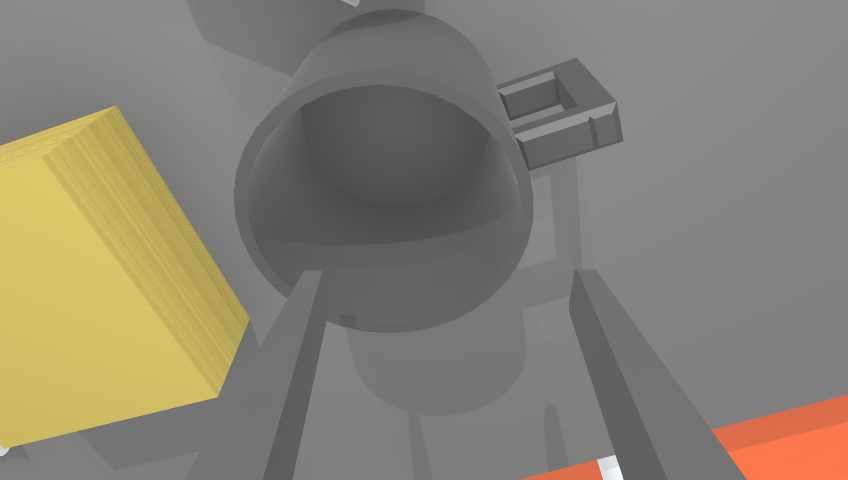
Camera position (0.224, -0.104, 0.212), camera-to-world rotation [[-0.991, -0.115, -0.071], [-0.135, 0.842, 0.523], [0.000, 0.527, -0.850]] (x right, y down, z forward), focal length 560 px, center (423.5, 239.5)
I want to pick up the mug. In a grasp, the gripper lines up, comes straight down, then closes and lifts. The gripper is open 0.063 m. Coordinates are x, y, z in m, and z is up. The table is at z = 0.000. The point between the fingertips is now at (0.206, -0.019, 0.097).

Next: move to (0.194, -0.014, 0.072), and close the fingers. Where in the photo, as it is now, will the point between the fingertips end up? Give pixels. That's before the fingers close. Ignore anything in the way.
(482, 257)

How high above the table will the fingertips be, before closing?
0.072 m

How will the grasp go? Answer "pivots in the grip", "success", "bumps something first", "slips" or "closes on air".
success
